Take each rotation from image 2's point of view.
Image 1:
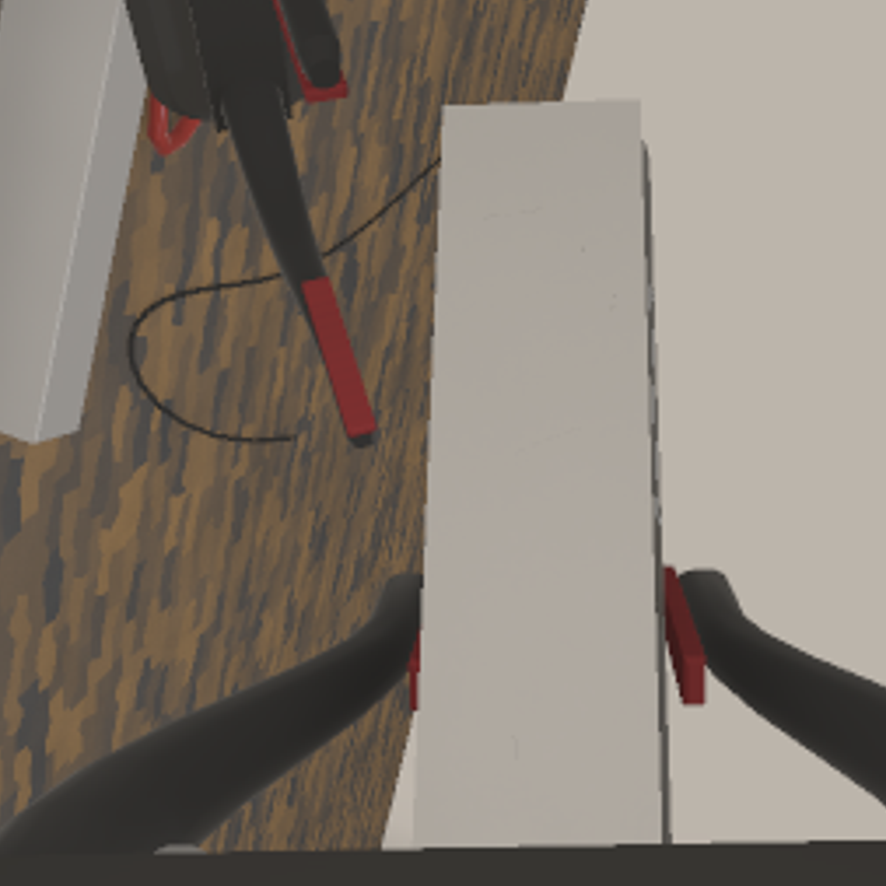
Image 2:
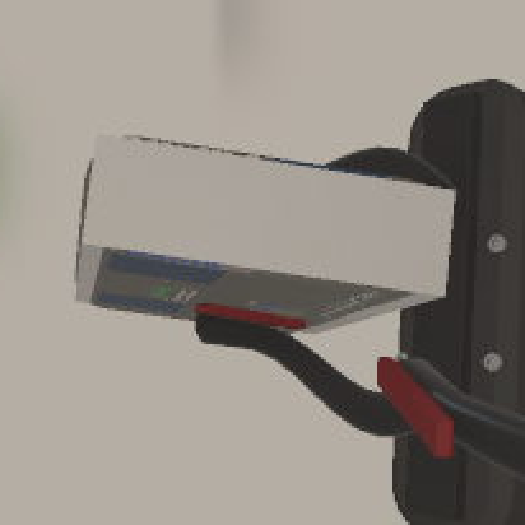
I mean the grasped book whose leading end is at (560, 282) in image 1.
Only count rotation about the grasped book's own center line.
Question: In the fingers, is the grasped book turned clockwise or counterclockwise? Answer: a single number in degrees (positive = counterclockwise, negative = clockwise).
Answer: -3
